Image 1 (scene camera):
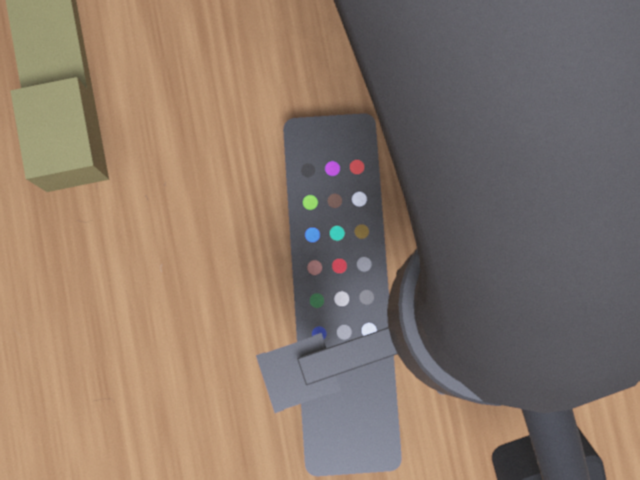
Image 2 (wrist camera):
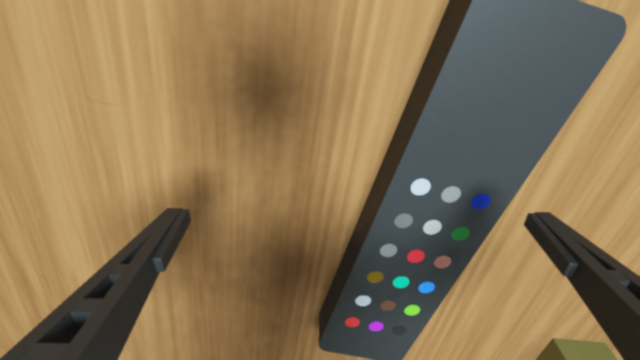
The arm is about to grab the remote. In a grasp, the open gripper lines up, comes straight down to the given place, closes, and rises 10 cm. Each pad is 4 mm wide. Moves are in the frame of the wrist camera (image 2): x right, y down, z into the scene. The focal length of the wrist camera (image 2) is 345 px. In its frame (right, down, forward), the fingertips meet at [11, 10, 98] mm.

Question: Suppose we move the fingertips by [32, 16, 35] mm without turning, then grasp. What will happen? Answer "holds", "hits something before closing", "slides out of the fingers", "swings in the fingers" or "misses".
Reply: misses

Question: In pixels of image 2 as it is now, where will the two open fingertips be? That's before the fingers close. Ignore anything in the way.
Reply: [305, 246] and [552, 249]

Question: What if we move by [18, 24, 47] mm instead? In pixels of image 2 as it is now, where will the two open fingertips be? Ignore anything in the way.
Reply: [274, 261] and [500, 263]

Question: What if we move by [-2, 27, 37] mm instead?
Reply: [221, 274] and [464, 276]

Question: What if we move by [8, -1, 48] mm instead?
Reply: [250, 200] and [475, 202]
